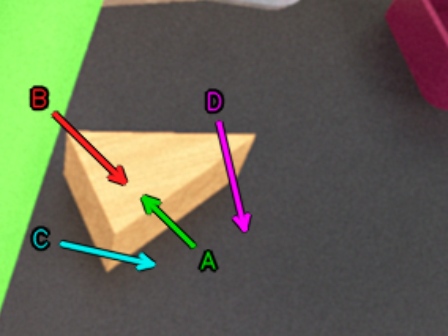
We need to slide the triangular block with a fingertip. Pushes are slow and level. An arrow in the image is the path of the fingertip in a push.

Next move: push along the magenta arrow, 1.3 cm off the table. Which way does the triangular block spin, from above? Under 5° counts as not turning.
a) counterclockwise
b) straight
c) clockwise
c
